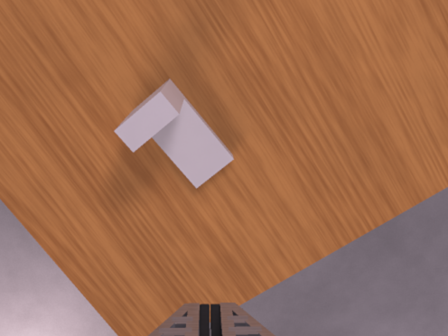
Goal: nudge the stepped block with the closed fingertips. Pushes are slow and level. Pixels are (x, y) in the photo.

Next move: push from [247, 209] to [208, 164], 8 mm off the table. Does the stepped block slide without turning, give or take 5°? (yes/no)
yes
